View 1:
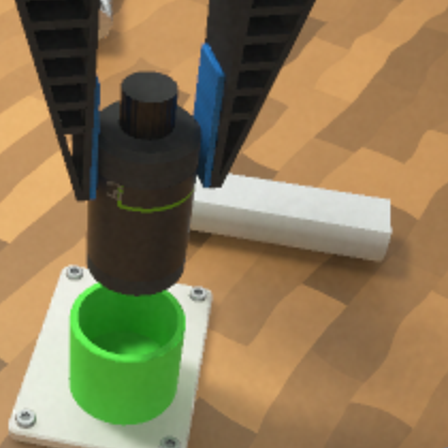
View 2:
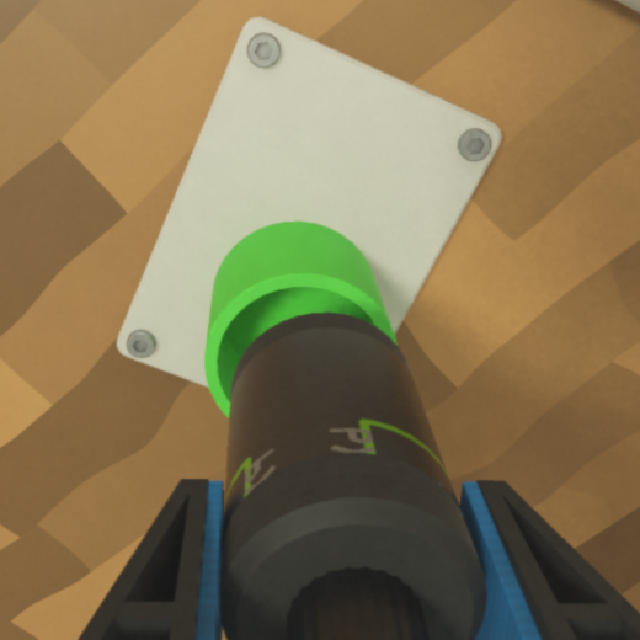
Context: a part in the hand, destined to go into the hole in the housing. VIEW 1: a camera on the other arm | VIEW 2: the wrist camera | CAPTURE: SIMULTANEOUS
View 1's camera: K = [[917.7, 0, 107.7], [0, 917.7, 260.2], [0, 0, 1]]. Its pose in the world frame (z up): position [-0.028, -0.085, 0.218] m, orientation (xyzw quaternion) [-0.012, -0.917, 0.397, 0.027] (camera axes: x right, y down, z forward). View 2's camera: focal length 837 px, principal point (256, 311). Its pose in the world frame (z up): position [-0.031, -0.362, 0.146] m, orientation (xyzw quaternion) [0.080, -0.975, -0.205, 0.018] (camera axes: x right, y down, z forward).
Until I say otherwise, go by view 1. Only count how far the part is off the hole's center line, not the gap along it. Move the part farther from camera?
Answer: No
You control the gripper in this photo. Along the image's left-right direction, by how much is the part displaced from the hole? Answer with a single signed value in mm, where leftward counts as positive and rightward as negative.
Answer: -1.0 mm
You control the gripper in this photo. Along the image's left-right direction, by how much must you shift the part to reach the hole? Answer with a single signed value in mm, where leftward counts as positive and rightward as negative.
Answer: +1.0 mm
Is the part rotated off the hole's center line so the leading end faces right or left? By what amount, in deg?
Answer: 0.0 degrees
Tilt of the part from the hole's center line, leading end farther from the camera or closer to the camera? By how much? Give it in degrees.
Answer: 0.0 degrees
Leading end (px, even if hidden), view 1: (135, 265)
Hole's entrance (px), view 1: (128, 317)
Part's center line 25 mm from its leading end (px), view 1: (140, 204)
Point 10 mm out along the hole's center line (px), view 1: (129, 295)
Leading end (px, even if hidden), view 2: (320, 389)
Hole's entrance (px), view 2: (301, 364)
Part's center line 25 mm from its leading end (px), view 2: (333, 473)
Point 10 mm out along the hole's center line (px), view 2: (303, 389)
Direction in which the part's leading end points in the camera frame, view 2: [0.00, -0.40, 0.92]
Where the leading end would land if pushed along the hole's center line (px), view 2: (313, 342)
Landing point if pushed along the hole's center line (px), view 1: (131, 306)
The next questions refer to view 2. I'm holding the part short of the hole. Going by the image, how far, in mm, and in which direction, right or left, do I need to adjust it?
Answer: 3.0 mm, left
